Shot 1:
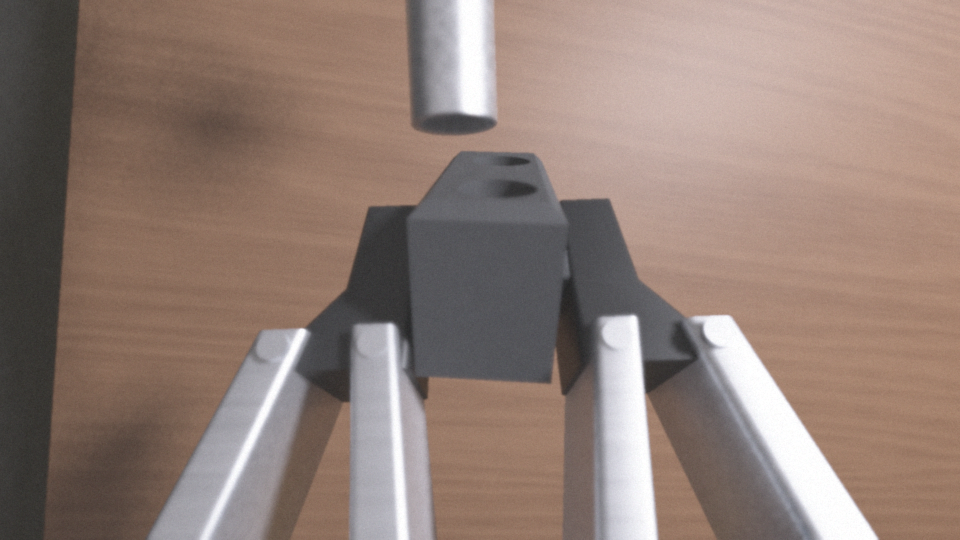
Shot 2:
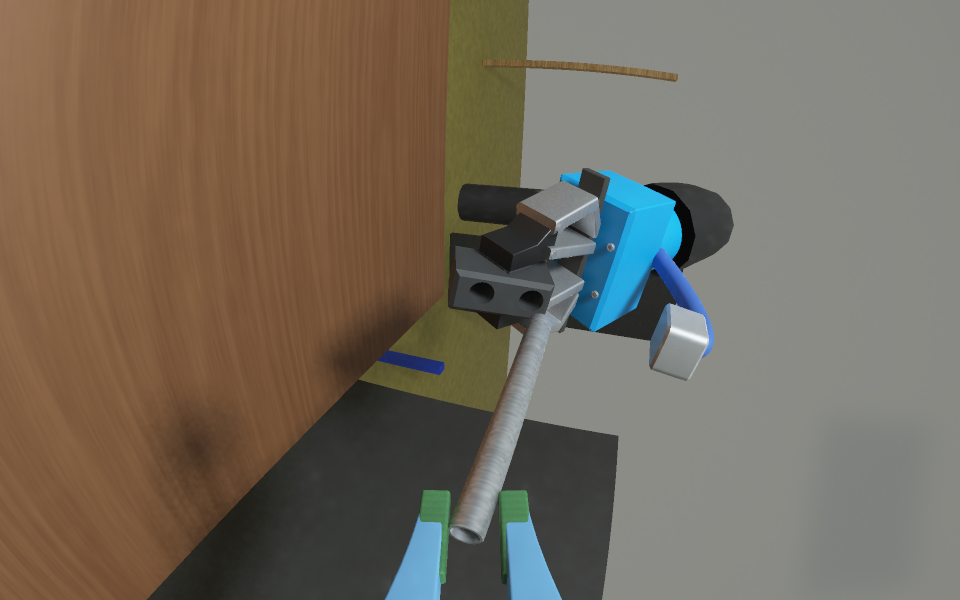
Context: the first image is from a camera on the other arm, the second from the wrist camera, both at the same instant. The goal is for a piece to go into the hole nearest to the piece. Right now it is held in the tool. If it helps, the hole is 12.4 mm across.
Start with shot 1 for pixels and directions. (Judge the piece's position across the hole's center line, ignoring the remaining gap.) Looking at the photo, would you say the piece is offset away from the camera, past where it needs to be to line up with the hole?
No
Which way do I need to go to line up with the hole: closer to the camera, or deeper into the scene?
Deeper into the scene.
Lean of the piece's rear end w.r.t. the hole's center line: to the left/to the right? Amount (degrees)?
left, 3 degrees
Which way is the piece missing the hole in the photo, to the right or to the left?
It's missing it to the left.
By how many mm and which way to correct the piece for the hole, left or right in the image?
6 mm right
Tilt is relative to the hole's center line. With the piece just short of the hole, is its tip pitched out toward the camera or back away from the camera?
Out toward the camera
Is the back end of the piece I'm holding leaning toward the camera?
No.
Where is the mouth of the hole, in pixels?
(497, 187)
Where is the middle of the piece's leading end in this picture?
(454, 124)
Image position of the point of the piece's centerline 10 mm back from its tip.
(451, 48)
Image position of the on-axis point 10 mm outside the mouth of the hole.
(500, 119)
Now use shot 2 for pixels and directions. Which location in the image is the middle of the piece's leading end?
(540, 323)
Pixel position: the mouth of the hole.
(531, 301)
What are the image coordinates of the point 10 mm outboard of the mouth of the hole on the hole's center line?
(534, 312)
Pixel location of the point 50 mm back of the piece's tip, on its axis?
(517, 392)
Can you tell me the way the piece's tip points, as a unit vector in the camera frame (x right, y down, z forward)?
[0.29, -0.50, 0.81]
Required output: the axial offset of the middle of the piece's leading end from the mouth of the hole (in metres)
0.010 m
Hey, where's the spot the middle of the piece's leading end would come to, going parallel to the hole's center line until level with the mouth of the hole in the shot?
(536, 312)
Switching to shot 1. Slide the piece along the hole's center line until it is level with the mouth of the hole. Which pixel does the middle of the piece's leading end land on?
(454, 194)
